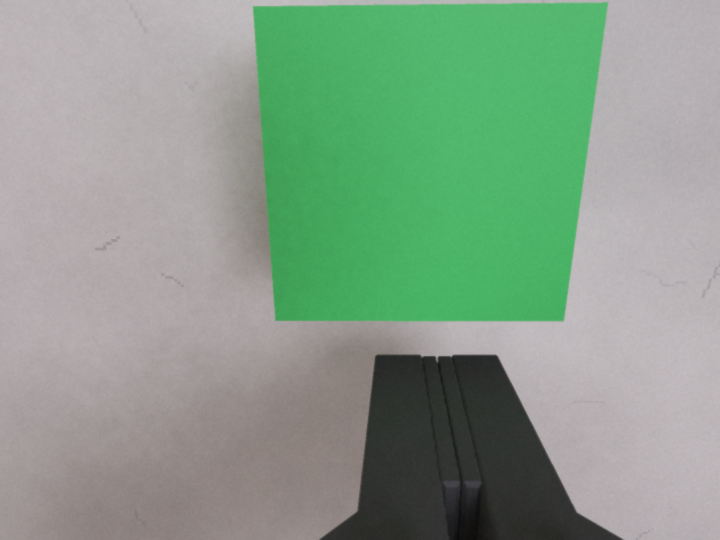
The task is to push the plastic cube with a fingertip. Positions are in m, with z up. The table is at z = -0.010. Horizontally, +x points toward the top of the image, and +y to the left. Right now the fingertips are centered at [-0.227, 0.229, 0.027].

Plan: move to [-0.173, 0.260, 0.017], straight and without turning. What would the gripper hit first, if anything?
The plastic cube
